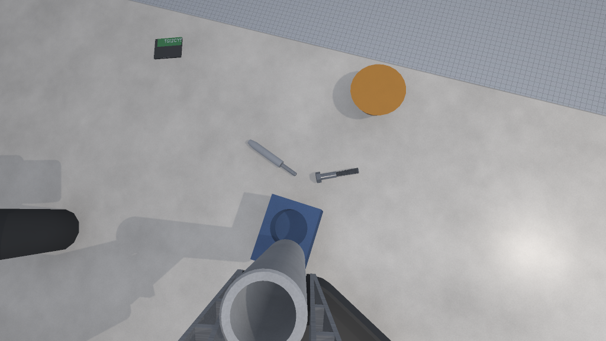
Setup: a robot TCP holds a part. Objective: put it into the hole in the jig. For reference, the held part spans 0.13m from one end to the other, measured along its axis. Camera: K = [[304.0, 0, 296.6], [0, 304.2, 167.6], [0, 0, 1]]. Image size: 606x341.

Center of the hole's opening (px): [288, 228]
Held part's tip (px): [285, 259]
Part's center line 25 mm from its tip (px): [283, 264]
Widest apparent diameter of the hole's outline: 38 px
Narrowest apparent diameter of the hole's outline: 37 px
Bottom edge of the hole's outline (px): [288, 247]
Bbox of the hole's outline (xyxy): [270, 209, 307, 247]
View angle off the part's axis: 8°
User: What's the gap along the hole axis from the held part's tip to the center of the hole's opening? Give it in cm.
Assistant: Unclear when looking along the axis: probably 0.00 to 2.30 cm. A look from the side would settle it.
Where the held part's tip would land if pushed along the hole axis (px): [288, 256]
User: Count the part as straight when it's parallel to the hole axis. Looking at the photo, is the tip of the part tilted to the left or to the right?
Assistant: To the left.
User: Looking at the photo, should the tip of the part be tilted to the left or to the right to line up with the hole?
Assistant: To the right.
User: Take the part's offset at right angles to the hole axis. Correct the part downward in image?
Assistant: No
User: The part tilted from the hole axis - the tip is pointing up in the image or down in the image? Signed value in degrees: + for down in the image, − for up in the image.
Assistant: -1
